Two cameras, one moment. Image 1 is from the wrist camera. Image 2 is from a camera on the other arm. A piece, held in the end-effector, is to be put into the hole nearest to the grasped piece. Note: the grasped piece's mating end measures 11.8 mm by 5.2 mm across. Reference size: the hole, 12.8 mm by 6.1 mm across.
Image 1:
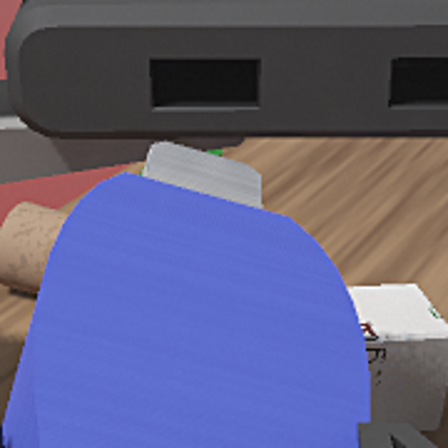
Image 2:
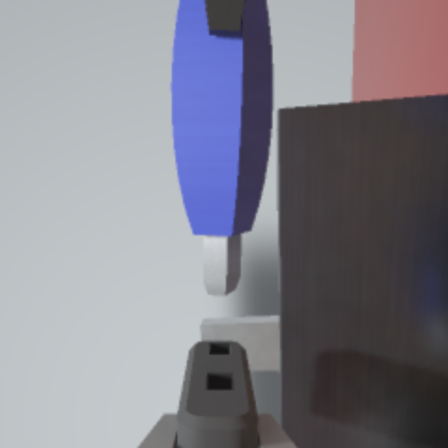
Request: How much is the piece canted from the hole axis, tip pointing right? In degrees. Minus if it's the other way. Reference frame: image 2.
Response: -1
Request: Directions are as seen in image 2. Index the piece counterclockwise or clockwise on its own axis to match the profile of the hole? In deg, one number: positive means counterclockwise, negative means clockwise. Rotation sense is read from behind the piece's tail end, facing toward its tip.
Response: 18
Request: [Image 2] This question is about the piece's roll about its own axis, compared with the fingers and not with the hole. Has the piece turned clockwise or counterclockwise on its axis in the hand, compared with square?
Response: clockwise
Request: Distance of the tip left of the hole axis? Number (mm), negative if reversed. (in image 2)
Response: -0.4
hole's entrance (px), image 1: (205, 84)
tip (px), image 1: (200, 168)
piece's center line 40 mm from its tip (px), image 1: (183, 409)
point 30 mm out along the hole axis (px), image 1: (199, 202)
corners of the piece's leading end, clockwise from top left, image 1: (164, 140), (246, 163), (235, 194), (155, 172)
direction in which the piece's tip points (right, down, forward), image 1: [0.00, -0.51, 0.86]
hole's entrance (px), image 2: (220, 380)
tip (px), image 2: (222, 292)
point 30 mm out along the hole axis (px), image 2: (220, 253)
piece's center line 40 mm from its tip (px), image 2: (227, 88)
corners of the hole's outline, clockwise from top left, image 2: (208, 372), (231, 372), (233, 389), (207, 389)
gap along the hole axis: 21.6 mm
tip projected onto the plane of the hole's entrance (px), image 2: (221, 381)
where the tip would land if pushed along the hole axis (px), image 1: (204, 87)
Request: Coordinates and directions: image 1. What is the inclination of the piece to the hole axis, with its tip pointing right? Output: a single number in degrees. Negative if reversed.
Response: 0
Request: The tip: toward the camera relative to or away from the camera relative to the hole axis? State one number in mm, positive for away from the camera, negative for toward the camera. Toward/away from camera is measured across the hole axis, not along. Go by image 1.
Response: 0.4
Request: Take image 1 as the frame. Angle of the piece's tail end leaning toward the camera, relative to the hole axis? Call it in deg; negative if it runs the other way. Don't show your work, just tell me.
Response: -1
